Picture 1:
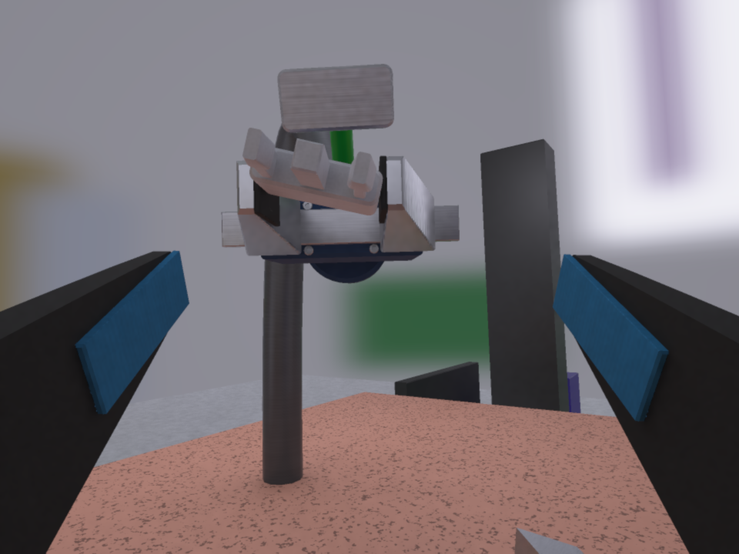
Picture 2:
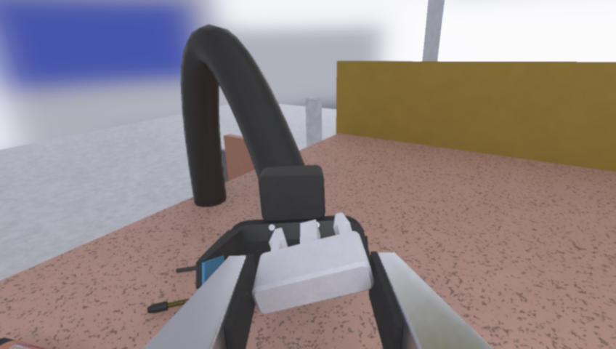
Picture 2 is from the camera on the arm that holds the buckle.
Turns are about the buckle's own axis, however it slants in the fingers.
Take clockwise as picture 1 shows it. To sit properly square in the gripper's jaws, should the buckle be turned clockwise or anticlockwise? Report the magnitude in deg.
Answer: Anticlockwise, 14°
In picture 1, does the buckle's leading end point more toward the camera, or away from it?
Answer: Toward
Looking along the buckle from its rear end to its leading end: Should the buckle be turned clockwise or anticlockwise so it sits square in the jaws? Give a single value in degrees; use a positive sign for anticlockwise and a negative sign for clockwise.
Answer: -14
